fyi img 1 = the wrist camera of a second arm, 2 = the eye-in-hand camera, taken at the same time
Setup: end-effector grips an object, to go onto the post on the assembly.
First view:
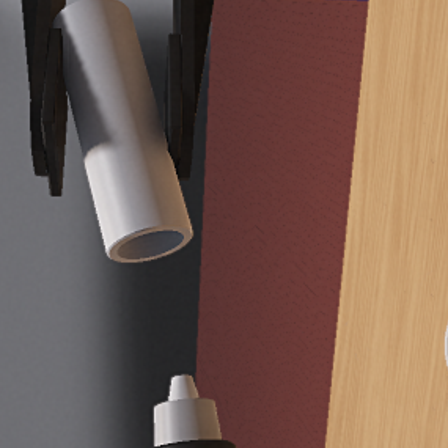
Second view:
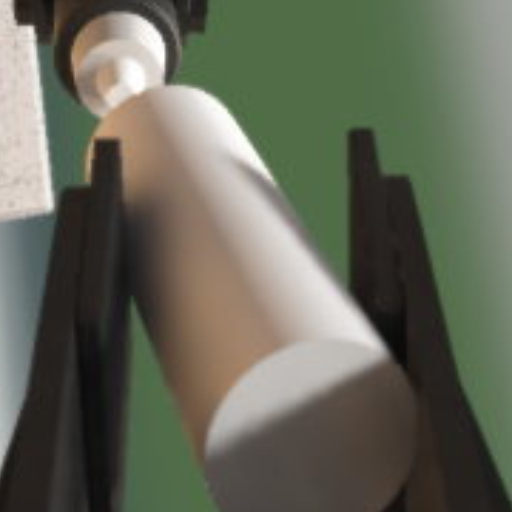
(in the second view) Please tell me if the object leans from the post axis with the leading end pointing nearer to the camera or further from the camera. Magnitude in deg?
further, 1°
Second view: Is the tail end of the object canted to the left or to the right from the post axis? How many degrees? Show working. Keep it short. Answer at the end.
Leading end at (163, 159)
50 mm back along its center line: (312, 440)
If it were straight, that would be at (204, 475)
The difference has a component of 111.1 px to the right
At about 13.63 px/mm, that's 111.1 / 13.63 = 8.2 mm
Its tail end leans asin(8.2 / 50) = 9° that way, so its leading end points to the left
=> right, 9°
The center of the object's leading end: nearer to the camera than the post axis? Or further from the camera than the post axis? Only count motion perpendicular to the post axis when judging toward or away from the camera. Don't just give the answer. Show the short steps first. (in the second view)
The second view: leading end at (163, 159), post at (121, 97)
The first view: leading end at (150, 245), post at (181, 377)
Let g be the gap along the axis, d the offset away from the second view's camera, and s the offset to the right in the second view
s ≈ 4.0 mm
In the second view it looks 6.7 mm out along the axis: 0.41 g + 0.91 d - 0.02 s = 6.7
In the first view it looks 25.1 mm out along the axis: 0.97 g - 0.24 d + 0.03 s = 25.1
Solving: g = 24.8 mm, d = -3.7 mm
=> nearer
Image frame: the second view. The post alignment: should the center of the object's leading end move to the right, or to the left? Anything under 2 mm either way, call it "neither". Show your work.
Leading end at (163, 159), post at (121, 97)
Gap along the axis ≈ 24.8 mm
Pushed straight on, it lands at (151, 65)
Its miss has a component of 33.1 px to the right
Scale that way ≈ 8.27 px/mm
Offset = 33.1 / 8.27 = 4.0 mm
=> left
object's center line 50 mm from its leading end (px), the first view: (92, 25)
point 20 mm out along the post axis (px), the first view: (172, 275)
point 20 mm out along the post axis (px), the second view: (127, 175)
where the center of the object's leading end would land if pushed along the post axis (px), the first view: (161, 374)
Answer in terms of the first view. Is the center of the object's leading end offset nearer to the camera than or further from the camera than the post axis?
nearer
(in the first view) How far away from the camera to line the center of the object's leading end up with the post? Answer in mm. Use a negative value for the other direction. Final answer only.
+4.2
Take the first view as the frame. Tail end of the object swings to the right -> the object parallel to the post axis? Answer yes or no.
yes
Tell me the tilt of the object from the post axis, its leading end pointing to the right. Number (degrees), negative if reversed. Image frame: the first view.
+9
